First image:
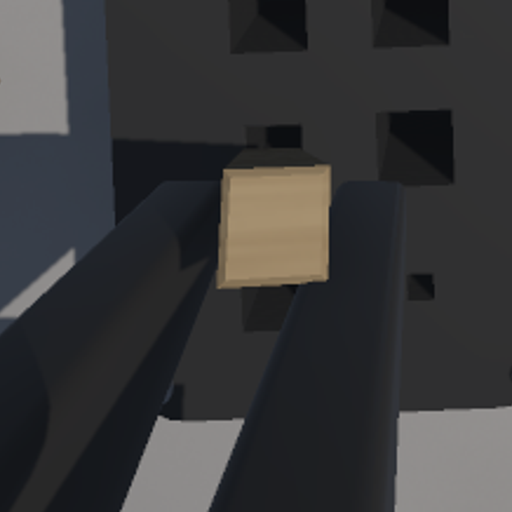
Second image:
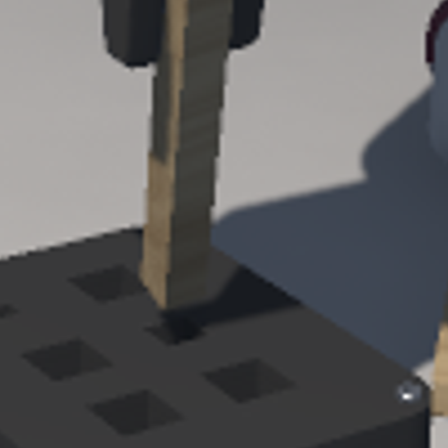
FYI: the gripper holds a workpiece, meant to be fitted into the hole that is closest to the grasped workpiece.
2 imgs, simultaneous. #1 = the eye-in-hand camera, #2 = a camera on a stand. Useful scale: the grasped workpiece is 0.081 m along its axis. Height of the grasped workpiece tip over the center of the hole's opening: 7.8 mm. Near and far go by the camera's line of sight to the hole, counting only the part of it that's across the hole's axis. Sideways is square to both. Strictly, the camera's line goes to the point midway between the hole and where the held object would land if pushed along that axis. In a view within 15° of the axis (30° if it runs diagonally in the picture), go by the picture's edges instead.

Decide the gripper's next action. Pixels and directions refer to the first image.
Tilt the workpiece's tail end 24.5° away from the viewer, pivoting on its tip. Roll it 2.7° anticlockwise, as seen from its tail end. Move the workpiece 0.8 mm to the left. Then push it straight in.
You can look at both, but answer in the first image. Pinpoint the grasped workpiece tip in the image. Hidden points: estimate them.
(269, 177)
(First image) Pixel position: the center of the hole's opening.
(273, 154)
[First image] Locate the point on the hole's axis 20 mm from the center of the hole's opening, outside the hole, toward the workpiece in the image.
(245, 220)
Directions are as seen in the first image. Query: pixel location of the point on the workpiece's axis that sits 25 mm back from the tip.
(270, 186)
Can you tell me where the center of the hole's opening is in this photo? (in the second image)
(177, 330)
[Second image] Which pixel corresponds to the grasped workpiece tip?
(173, 289)
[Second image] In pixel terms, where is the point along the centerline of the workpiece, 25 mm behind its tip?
(181, 186)
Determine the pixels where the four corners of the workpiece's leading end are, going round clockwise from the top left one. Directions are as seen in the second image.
(145, 282), (180, 268), (200, 295), (165, 310)
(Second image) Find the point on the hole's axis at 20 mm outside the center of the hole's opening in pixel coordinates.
(178, 220)
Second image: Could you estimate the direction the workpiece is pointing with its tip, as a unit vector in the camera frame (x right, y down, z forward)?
[-0.02, 0.64, 0.77]
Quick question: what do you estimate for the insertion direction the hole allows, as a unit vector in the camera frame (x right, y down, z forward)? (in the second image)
[0.00, 0.90, 0.44]
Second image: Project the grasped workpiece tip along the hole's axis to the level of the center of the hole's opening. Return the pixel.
(172, 331)
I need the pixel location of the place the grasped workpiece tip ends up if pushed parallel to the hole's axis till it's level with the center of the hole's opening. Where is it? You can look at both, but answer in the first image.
(279, 154)
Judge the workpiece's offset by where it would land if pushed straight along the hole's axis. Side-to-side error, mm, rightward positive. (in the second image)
-0.8 mm
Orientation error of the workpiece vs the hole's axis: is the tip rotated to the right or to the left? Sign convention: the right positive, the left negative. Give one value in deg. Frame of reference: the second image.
-2.3
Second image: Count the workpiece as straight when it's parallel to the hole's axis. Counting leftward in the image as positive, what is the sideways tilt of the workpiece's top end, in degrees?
-2.3°
